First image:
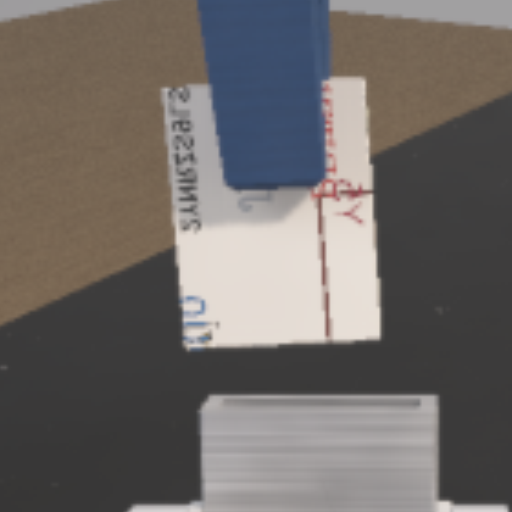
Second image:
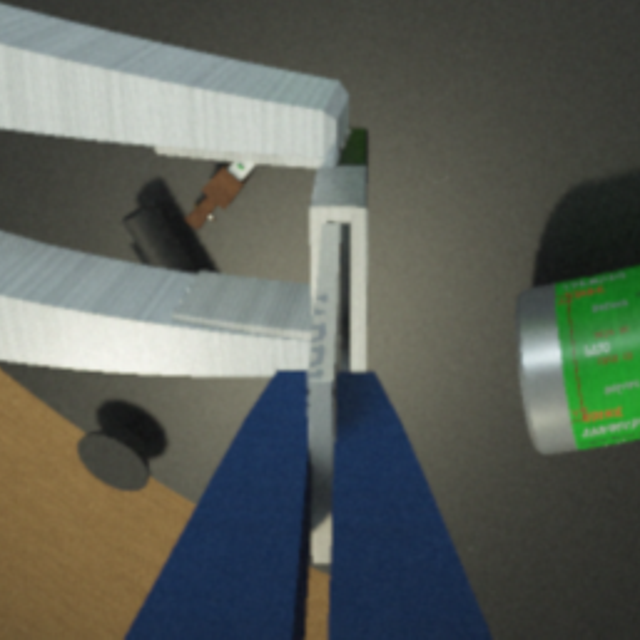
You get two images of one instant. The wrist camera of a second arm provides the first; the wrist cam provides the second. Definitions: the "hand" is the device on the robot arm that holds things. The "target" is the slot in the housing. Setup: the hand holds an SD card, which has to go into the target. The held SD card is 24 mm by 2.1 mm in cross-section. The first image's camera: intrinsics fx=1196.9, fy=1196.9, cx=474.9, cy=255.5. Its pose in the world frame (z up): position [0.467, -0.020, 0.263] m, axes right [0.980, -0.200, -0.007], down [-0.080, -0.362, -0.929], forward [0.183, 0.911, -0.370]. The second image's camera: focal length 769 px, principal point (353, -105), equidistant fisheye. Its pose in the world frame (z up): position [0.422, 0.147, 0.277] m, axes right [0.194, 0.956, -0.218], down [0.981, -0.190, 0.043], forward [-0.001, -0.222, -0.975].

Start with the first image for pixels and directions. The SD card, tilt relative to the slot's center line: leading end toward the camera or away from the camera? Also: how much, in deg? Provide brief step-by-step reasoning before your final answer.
If it were straight, the SD card would be seen about 76° from end-on
It's seen about 77° from end-on
Its tail end leans 77 - 76 = 1° away from the camera, so its leading end points toward the camera
So: Toward, 1 deg

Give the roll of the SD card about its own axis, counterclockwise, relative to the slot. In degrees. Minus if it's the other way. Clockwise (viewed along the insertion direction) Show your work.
Across its leading end, its midline runs from (187, 347) to (380, 338)
Matched to the slot, that would run from (187, 347) to (380, 338)
So it's rolled about 0°
So: 0

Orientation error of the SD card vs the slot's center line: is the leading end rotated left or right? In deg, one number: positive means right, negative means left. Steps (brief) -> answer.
Leading end at (284, 342)
10 mm back along its center line: (278, 263)
If it were straight, that would be at (281, 263)
The difference has a component of 3.8 px left
At about 8.25 px/mm, that's 3.8 / 8.25 = 0.5 mm
Its tail end leans asin(0.5 / 10) = 3° that way, so its leading end points right
So: 3

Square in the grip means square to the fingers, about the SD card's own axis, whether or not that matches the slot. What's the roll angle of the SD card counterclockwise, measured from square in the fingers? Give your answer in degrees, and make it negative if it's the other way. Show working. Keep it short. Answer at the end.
Across its leading end, its midline runs from (187, 347) to (380, 338)
Square in the fingers, that would run from (187, 347) to (380, 338)
So it's rolled about 0°
So: 0

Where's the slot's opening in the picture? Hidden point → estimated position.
(320, 403)

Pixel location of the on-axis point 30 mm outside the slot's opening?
(314, 165)

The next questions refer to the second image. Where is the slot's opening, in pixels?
(339, 301)

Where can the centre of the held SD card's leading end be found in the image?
(331, 307)

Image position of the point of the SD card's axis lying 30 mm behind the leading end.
(323, 468)

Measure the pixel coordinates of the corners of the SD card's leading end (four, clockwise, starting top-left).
(322, 221), (340, 222), (340, 383), (324, 383)

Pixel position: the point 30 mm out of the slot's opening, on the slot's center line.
(327, 453)

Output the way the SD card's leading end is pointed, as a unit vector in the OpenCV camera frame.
[0.00, 0.00, 1.00]

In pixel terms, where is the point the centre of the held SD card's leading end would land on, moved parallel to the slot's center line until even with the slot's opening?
(334, 275)

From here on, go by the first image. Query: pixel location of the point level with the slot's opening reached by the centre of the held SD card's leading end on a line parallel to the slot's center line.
(286, 404)
